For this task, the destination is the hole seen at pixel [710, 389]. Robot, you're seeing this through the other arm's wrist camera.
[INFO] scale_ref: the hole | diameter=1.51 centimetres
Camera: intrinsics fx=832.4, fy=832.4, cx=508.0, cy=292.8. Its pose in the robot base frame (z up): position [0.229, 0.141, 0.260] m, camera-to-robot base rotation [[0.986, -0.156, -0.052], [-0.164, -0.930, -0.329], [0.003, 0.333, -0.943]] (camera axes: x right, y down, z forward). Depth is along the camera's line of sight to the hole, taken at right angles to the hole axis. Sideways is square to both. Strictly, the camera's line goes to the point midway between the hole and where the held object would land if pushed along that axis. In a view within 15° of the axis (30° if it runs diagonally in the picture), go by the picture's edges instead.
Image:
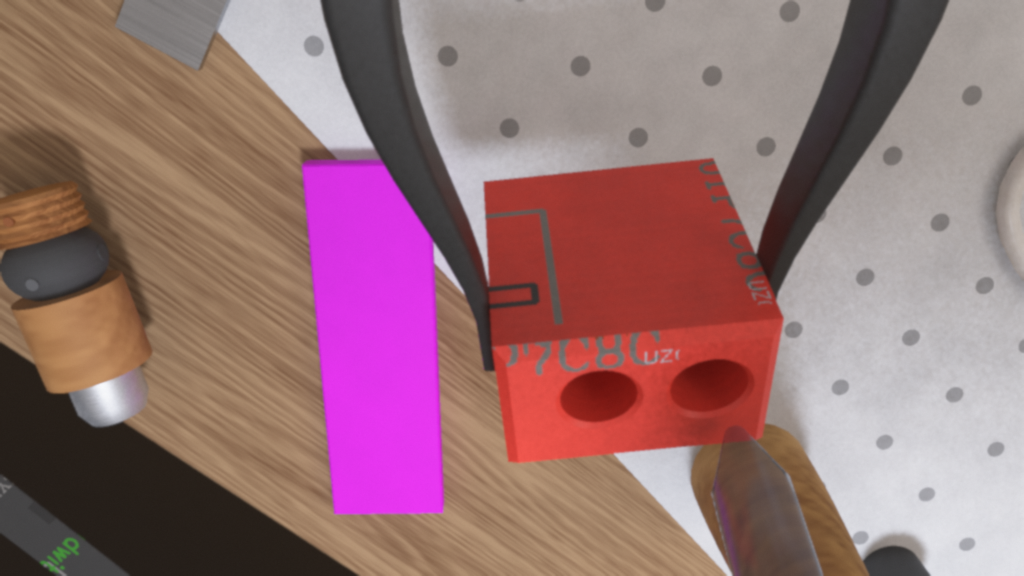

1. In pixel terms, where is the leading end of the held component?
[734, 431]
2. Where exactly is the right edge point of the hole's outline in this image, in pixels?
[749, 378]
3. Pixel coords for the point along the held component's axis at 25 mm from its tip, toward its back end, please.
[768, 547]
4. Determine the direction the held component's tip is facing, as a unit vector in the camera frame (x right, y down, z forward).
[-0.04, -0.69, 0.72]
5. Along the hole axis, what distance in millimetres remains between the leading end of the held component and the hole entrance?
3.6 mm
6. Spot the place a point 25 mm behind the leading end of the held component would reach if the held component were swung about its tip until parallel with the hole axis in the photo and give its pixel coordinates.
[771, 544]
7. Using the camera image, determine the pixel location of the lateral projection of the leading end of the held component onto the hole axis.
[714, 403]
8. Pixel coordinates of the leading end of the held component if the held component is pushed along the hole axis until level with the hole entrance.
[729, 416]
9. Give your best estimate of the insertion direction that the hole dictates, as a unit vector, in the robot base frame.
[0.01, 0.38, -0.93]
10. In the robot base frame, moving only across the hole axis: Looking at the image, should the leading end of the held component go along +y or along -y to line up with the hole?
+y
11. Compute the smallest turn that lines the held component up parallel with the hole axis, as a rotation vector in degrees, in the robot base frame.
[-2, 1, 0]
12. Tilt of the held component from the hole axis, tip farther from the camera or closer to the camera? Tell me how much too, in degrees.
Closer, 1.8 degrees
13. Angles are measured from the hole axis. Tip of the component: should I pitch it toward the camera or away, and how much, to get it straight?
Away, 1.8°
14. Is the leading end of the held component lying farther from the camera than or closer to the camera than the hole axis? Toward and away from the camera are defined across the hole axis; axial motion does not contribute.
Farther
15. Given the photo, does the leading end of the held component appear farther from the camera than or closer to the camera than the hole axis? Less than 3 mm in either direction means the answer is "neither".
Farther
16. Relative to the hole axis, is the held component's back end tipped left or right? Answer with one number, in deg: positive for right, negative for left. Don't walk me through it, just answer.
-1.4
